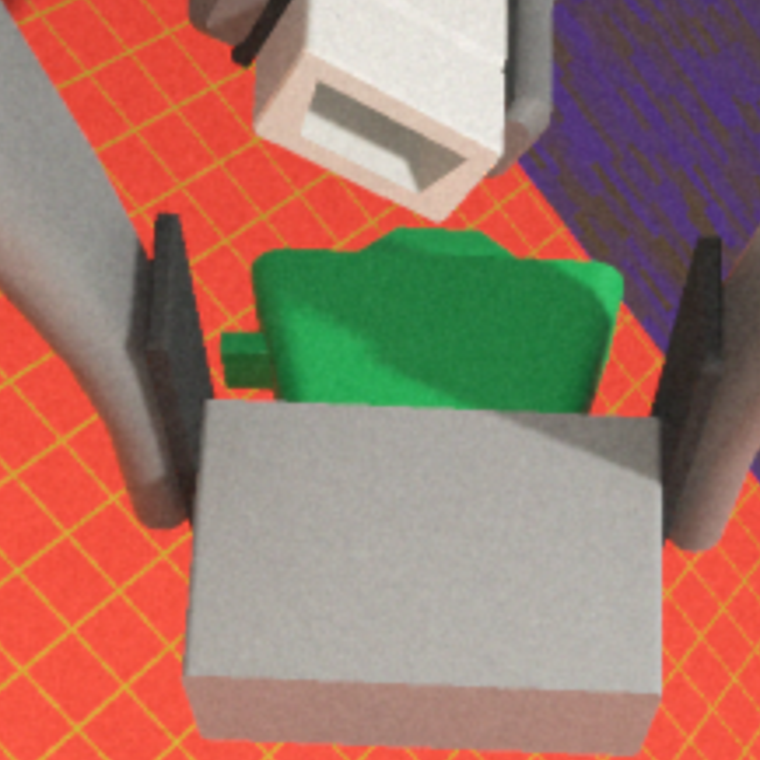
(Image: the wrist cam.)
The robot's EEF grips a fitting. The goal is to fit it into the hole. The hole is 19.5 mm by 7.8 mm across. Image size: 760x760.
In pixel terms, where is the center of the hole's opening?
(377, 143)
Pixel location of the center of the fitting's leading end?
(438, 239)
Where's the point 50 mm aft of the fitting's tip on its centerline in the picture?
(422, 666)
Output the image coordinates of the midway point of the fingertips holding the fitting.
(429, 493)
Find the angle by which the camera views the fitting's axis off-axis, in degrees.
50 degrees
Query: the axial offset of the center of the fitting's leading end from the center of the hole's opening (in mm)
14.4 mm
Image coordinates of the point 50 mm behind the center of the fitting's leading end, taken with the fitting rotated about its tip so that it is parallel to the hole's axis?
(423, 666)
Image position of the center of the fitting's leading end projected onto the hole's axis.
(372, 253)
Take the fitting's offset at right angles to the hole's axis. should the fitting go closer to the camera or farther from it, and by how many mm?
farther from the camera, 2.7 mm
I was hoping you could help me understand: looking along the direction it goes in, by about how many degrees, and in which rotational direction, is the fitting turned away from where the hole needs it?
31° counterclockwise
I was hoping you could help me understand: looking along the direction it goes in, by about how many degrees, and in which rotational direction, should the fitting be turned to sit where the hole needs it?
31° clockwise
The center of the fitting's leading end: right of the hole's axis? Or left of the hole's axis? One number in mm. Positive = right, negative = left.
7.1
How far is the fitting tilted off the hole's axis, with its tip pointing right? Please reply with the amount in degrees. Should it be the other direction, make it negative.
0
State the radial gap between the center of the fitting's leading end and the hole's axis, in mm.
7.6 mm
